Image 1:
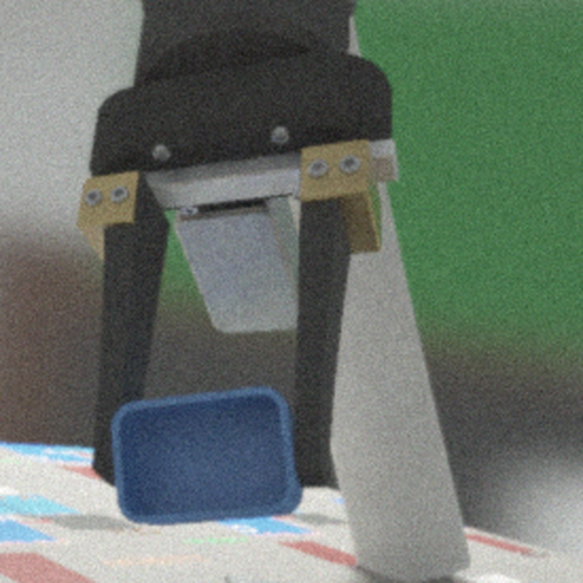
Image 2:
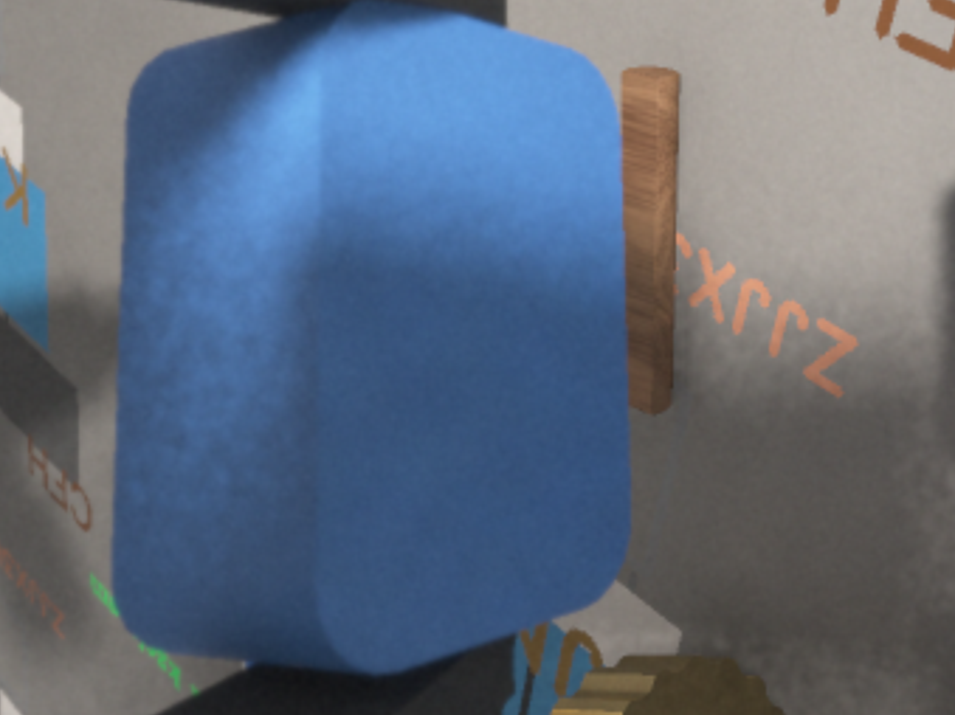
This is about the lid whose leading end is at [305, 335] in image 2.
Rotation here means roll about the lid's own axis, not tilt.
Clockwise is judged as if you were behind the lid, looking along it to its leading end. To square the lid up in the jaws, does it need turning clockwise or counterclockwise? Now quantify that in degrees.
Counterclockwise, 6°
